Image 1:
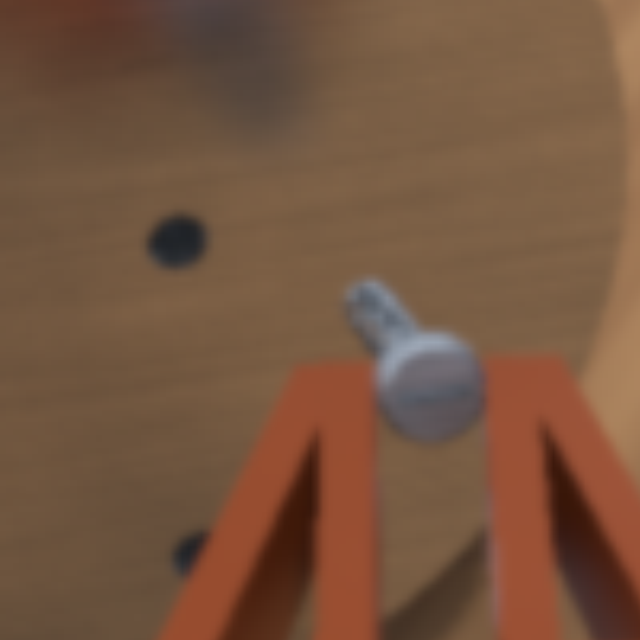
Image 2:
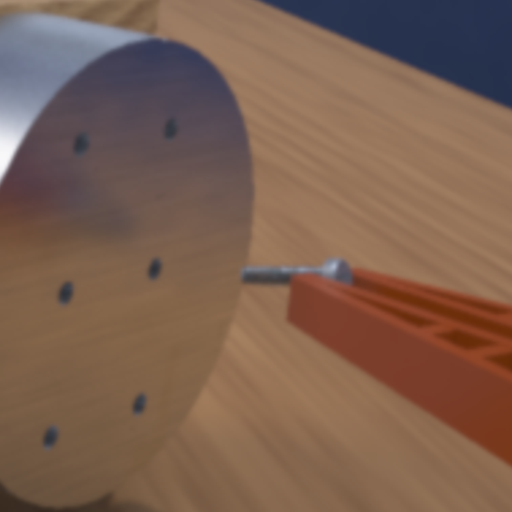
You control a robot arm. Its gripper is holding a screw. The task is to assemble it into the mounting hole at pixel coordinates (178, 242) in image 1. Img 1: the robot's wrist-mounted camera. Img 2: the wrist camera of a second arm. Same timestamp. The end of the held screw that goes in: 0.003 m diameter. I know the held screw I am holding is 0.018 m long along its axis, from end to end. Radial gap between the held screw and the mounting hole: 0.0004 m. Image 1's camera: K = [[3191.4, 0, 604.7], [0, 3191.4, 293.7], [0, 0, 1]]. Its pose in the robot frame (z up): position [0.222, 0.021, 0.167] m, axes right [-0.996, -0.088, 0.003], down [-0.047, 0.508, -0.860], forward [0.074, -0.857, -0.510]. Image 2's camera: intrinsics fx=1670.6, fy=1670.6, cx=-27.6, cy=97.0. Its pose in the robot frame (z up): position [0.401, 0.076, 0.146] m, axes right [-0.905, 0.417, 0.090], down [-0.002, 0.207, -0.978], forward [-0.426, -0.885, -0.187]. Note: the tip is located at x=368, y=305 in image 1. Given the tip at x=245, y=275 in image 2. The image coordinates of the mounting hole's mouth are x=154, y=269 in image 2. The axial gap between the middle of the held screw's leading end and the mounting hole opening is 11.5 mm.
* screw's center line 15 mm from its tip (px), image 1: x=423, y=379
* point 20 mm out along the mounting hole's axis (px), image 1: x=254, y=416
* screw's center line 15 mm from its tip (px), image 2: x=327, y=277
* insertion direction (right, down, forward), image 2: [-0.74, -0.19, 0.64]
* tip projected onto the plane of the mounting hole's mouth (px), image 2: x=186, y=257
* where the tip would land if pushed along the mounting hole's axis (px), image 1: x=319, y=212
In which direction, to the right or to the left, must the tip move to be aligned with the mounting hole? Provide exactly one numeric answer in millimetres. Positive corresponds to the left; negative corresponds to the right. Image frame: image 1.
8.4
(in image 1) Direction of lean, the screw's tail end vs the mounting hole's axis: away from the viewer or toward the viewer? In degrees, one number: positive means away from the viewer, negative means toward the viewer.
-15
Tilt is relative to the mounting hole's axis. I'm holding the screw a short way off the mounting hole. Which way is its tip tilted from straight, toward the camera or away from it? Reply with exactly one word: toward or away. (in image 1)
away
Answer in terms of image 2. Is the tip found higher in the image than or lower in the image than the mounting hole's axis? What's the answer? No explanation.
higher
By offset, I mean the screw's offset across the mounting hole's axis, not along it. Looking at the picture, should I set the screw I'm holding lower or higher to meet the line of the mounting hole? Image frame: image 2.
lower
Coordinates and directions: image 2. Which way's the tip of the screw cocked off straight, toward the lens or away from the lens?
Away
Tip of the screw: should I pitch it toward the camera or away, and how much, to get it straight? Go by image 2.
Toward, 7°
